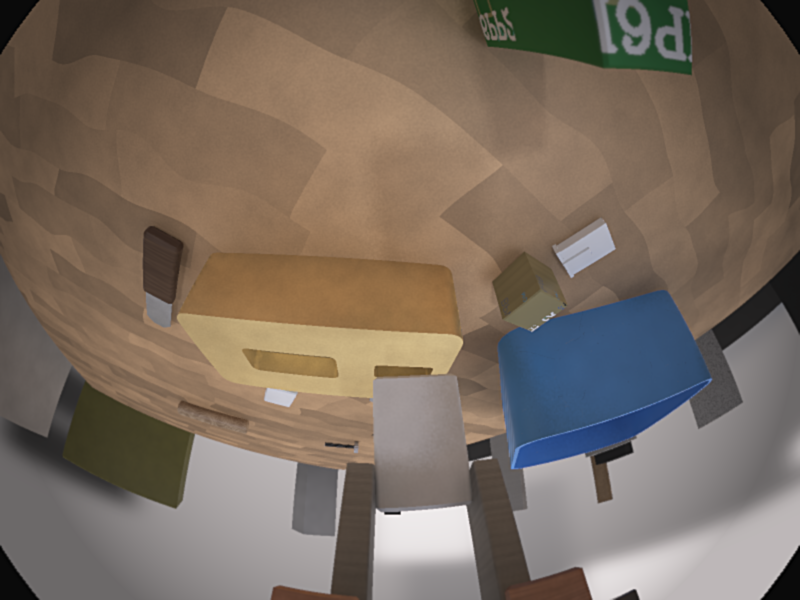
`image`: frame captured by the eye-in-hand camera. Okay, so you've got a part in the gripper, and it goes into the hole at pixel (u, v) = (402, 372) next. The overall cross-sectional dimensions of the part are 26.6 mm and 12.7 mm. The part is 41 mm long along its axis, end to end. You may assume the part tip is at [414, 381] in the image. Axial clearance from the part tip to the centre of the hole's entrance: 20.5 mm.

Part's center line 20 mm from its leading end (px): [418, 440]
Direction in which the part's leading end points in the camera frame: [-0.05, -0.78, 0.62]
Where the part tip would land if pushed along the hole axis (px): [412, 330]
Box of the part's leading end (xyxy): [376, 373, 452, 388]
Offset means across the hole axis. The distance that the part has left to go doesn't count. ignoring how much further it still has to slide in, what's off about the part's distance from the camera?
it's too close
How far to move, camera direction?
35.1 mm away from the camera.
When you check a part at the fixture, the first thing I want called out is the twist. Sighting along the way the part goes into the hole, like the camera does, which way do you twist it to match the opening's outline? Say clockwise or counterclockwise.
clockwise
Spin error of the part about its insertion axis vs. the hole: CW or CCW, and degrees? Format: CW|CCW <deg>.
CCW 5
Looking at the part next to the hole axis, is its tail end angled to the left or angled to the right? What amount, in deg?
Right, 3 deg
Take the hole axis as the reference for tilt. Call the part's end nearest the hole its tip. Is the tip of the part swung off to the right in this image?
No.
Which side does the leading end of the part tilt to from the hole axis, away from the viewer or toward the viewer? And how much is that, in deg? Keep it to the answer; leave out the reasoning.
Toward, 2 deg
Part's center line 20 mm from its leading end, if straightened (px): [415, 440]
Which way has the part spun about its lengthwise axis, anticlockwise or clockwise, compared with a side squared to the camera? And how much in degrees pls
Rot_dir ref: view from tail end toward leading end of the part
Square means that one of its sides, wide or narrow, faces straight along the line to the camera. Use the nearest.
Clockwise, 5 deg
